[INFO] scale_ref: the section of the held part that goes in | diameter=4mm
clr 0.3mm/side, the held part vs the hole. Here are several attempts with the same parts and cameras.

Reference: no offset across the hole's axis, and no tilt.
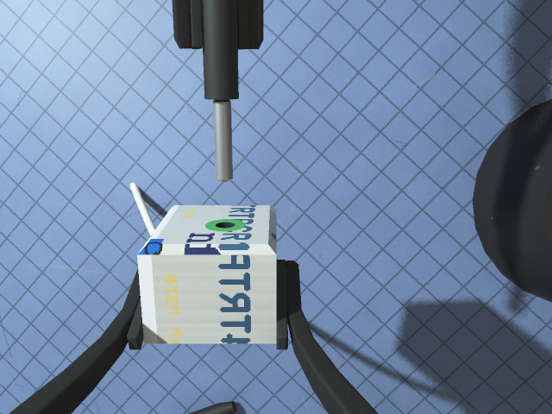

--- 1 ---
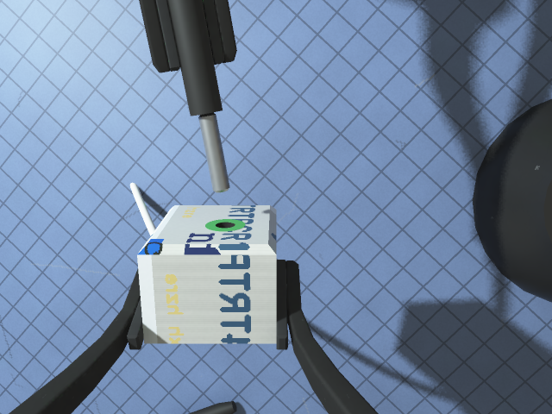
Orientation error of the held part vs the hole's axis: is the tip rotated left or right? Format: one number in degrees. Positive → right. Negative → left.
9
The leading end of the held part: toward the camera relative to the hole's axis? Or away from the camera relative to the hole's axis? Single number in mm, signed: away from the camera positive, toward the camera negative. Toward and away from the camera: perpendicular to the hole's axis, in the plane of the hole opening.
2.9

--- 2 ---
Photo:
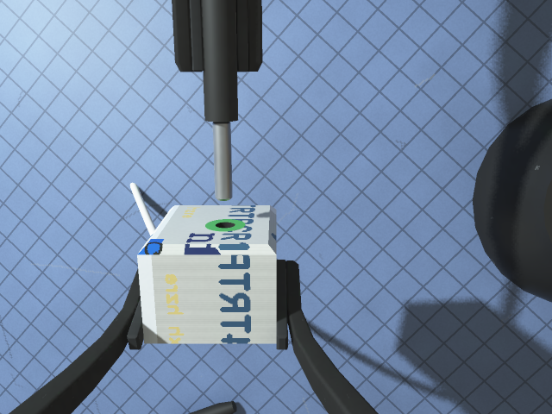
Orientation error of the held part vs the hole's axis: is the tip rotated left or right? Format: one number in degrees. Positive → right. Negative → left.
0
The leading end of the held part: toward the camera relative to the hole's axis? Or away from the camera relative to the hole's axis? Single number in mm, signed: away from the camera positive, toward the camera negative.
1.3

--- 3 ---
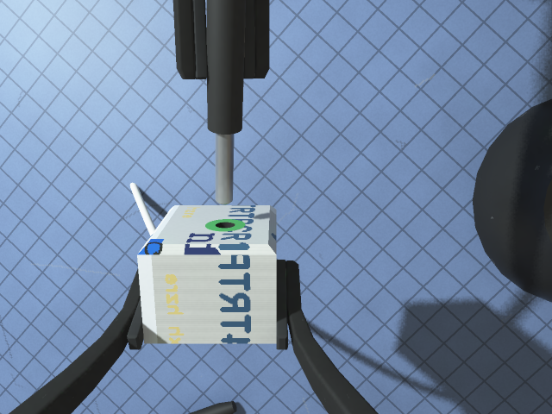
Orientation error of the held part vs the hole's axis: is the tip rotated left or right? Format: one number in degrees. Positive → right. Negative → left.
-2
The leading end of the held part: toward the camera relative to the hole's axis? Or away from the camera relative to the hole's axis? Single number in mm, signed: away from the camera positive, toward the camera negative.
1.1

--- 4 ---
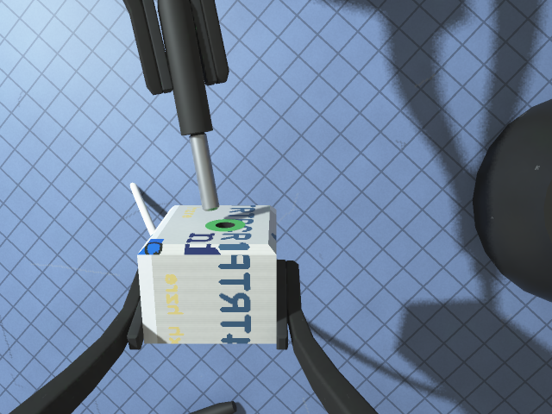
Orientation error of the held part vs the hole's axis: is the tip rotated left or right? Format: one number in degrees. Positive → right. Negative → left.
8
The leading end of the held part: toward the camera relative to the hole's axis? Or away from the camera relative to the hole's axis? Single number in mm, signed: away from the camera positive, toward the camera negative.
2.6

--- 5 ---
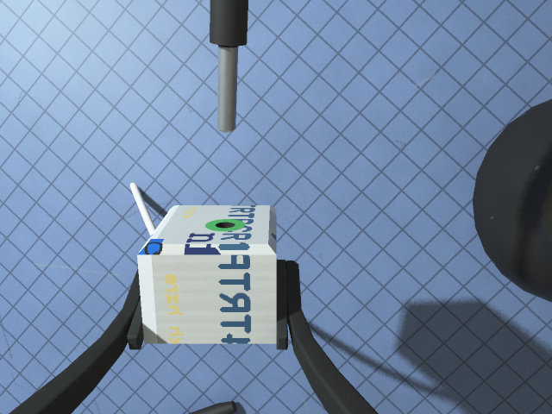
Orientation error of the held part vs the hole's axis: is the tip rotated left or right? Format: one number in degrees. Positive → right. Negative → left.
-3
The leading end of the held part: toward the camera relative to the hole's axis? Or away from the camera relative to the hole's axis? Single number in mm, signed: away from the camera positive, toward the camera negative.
-2.7

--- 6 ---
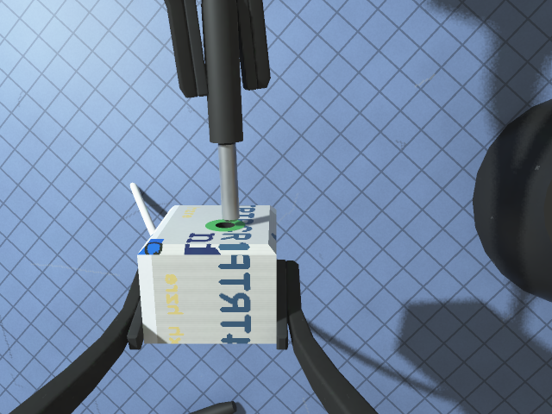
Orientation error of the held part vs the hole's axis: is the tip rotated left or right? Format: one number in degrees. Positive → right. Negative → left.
2
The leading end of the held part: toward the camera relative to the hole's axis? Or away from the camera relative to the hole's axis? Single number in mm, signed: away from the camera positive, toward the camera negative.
-1.0

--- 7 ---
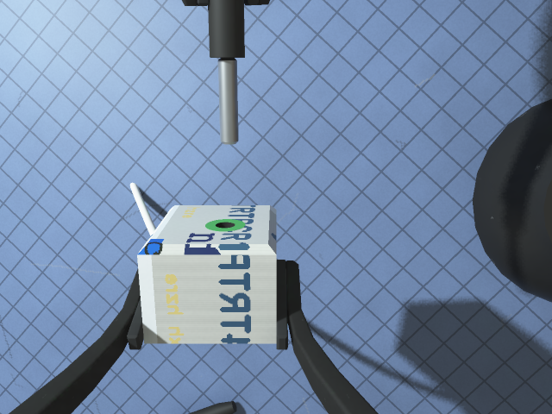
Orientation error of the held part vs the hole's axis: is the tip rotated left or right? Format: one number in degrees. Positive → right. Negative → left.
0
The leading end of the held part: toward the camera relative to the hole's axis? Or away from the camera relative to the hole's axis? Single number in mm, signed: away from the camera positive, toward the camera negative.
-1.0
